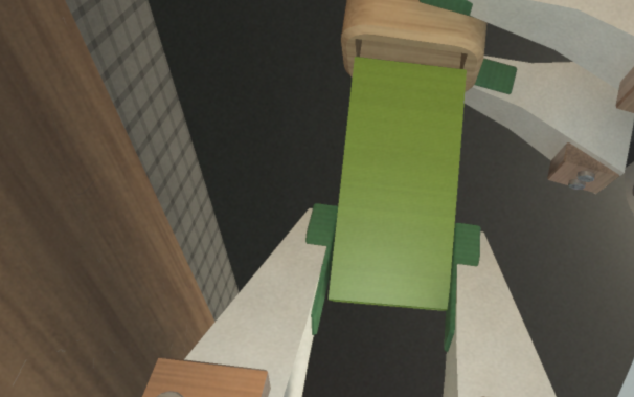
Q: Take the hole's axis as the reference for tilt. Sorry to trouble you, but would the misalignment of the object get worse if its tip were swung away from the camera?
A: No

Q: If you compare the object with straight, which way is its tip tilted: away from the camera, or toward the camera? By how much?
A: Toward the camera, 4.4 degrees

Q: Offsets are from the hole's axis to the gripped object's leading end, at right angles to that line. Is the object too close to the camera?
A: Yes.

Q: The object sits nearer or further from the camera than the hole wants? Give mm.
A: Nearer, 3.4 mm.

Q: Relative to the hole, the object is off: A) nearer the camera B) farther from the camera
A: A
